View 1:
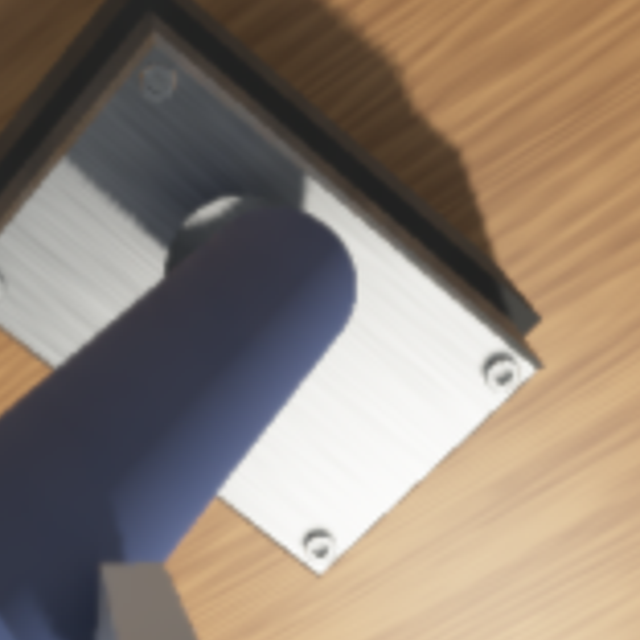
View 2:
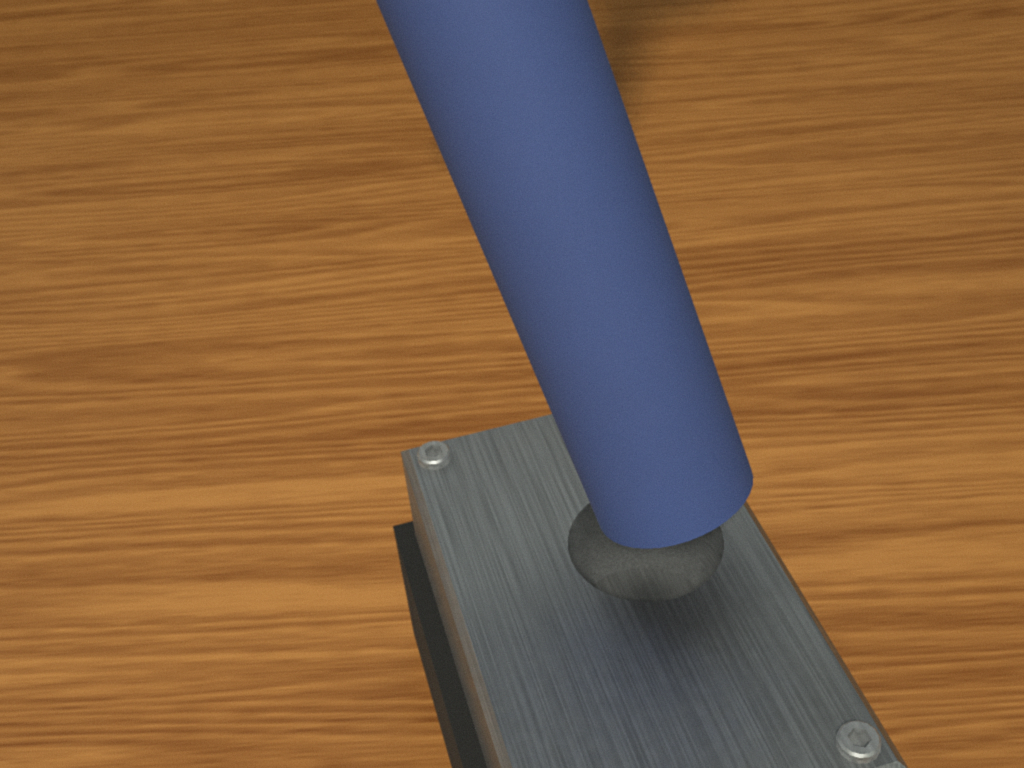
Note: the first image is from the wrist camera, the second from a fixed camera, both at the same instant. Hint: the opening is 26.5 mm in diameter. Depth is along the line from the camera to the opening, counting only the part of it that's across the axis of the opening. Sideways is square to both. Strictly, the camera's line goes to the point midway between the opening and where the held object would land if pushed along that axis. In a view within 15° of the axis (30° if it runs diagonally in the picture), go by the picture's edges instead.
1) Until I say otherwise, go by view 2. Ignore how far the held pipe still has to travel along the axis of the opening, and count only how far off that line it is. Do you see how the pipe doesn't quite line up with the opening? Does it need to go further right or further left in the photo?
It needs to go further left.

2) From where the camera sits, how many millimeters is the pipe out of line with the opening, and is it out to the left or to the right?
4.8 mm, to the right

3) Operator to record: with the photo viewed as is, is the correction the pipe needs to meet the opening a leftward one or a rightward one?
Leftward

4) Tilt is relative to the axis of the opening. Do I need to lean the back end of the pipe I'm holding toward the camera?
Yes.

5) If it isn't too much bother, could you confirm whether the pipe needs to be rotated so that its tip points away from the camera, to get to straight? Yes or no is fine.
Yes

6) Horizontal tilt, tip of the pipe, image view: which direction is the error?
Right

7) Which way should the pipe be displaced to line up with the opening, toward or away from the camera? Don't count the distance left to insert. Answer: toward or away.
away
